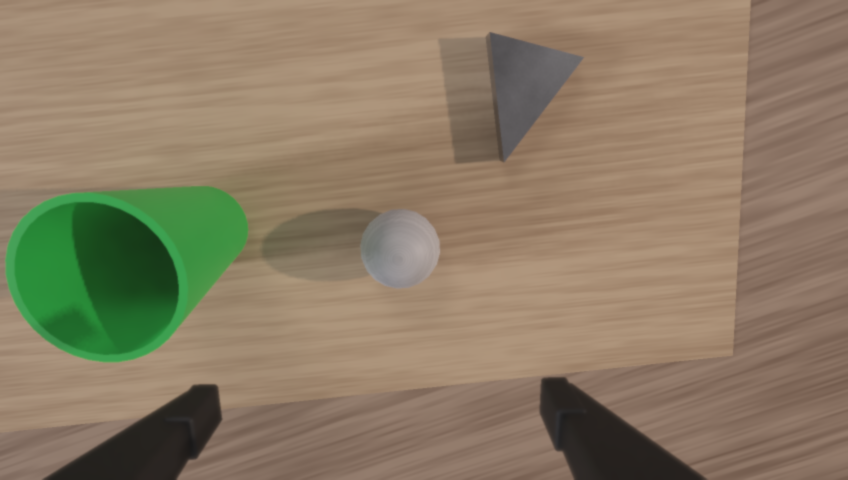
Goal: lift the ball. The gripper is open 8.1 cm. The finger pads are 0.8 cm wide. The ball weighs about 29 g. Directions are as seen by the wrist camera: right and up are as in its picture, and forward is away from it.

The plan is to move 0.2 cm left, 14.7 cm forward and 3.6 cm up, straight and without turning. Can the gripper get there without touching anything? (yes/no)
yes

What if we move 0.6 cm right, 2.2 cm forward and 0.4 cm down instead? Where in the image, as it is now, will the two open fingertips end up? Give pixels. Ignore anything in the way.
(273, 390) and (542, 385)

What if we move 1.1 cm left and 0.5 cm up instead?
(177, 382) and (496, 376)

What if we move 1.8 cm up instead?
(221, 329) and (539, 323)

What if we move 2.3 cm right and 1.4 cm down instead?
(310, 458) and (628, 451)

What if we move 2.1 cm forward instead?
(250, 378) and (523, 373)

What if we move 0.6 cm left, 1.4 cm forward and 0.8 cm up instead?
(221, 357) and (507, 352)

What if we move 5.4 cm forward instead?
(283, 352) and (504, 347)

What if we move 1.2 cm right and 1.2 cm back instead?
(252, 418) and (605, 411)
